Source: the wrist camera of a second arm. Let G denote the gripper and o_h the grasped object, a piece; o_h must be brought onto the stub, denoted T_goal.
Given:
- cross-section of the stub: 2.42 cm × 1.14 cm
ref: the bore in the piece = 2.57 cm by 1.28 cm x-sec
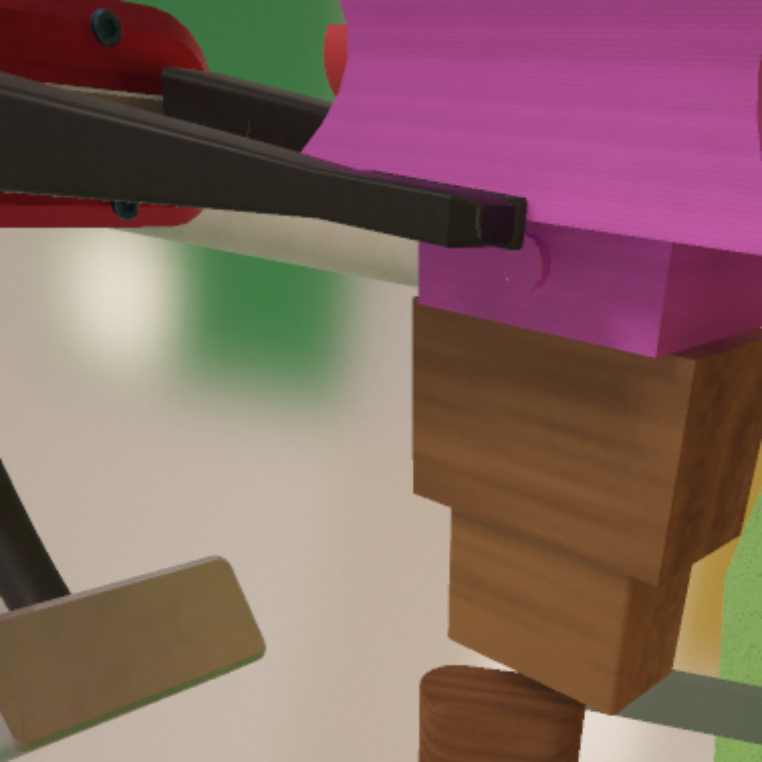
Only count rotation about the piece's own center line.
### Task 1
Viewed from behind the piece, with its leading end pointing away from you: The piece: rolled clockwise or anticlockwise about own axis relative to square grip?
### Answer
Clockwise
